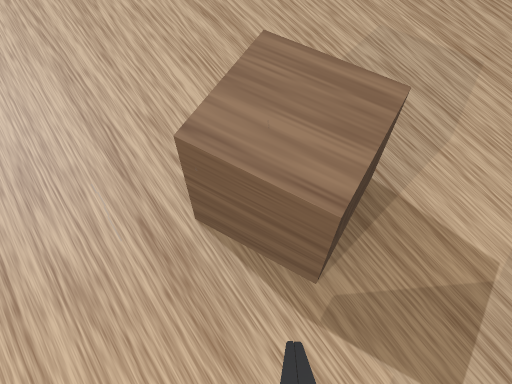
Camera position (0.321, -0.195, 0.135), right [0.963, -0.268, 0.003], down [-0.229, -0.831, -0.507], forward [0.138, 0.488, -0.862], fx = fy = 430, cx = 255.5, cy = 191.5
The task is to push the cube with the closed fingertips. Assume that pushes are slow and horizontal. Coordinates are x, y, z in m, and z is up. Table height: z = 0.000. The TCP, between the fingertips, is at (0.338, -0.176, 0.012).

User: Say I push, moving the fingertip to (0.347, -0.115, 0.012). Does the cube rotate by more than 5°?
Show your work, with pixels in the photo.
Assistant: The push goes from (293, 347) to (264, 163).
In the photo, it goes mostly up.
The center of mass is at (290, 160). Projected to the push's height, it's at (288, 180).
The push's line passes left of the center of mass.
Pushing up, left of the center of mass, turns it clockwise.
Answer: Yes.

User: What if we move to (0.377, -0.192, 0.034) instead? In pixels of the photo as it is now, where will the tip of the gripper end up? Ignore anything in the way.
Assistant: (490, 349)

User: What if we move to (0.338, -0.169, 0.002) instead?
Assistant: (283, 331)
